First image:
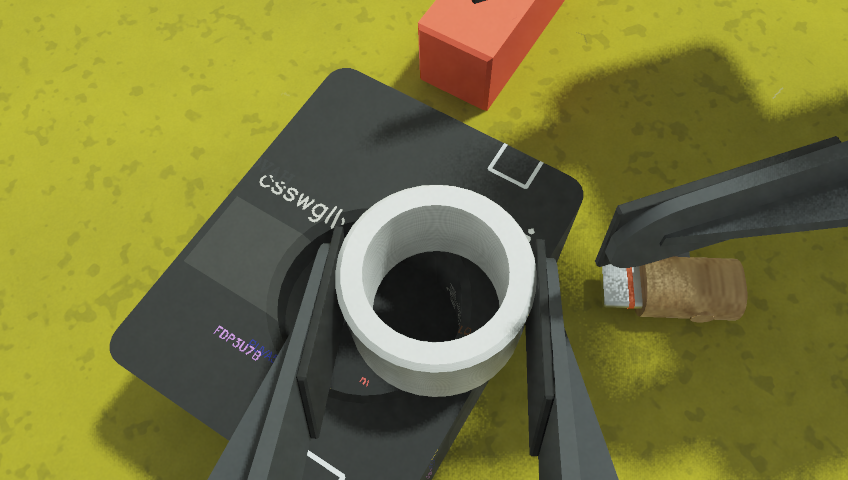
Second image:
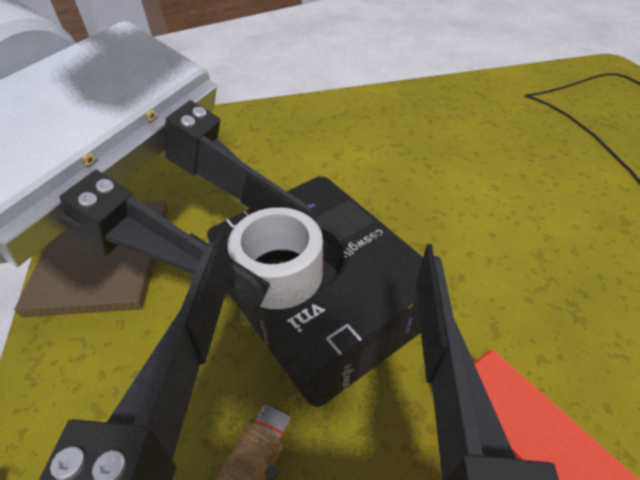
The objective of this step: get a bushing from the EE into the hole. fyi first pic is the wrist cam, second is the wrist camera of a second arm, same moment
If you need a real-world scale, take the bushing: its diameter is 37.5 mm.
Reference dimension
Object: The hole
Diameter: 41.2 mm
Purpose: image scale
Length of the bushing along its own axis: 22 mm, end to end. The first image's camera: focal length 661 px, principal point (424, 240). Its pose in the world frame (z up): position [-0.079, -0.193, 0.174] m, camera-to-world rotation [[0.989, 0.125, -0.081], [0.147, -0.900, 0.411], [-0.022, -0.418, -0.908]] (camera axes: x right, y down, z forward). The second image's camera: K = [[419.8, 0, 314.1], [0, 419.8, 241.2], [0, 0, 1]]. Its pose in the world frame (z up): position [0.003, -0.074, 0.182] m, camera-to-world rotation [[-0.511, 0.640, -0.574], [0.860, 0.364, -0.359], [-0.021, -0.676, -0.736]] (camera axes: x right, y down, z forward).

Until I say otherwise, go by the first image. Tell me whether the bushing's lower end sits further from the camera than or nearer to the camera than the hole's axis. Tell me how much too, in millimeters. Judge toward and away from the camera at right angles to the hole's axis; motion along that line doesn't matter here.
5 mm nearer
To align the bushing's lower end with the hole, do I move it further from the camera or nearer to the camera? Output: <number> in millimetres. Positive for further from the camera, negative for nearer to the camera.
5
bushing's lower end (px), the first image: (436, 309)
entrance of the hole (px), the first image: (369, 299)
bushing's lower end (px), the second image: (279, 272)
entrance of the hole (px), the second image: (299, 253)
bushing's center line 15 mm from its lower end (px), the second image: (276, 249)
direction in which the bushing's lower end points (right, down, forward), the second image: [0.02, 0.68, 0.74]
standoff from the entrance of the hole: 2 mm
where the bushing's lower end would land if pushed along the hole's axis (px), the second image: (279, 275)
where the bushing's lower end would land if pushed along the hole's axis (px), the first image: (436, 311)
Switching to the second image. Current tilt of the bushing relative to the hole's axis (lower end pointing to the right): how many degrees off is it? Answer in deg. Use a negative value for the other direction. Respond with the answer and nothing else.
0
